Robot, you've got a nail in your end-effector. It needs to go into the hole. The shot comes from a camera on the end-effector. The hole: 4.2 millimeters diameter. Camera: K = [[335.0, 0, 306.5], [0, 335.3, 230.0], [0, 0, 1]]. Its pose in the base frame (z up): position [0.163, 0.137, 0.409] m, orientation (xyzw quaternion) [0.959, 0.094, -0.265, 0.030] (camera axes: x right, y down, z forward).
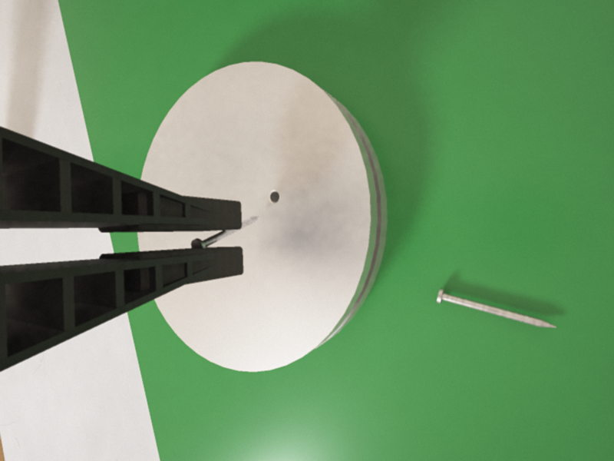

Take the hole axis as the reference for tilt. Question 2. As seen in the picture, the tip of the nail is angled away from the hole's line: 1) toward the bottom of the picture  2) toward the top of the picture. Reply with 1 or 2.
2
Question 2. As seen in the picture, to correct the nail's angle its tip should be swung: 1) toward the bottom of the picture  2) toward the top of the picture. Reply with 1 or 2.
1
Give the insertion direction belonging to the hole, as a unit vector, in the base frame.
[0.00, 0.00, -1.00]
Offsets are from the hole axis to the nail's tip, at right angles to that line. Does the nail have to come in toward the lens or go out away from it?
in
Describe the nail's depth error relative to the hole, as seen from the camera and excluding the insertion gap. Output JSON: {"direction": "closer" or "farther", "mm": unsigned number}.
{"direction": "farther", "mm": 4.5}
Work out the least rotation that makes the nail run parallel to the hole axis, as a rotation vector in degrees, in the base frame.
[-19, -4, 0]
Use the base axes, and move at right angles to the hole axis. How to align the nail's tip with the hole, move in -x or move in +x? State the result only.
+x
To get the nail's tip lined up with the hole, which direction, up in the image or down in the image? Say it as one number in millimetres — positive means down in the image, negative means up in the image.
-7.6
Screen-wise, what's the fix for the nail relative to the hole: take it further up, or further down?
Take it further up on the screen.
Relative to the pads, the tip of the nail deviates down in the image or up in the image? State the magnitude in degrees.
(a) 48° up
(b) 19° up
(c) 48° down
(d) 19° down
b
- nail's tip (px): (259,216)
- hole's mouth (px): (274,196)
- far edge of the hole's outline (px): (269,196)
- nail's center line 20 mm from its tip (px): (222,234)
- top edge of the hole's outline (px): (274,191)
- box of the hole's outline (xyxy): [269, 191, 278, 202]
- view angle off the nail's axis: 42°
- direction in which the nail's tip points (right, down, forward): [0.49, -0.34, 0.81]
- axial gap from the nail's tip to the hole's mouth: 2.0 mm
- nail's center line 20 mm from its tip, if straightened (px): (219,214)
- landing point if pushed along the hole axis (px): (262,216)
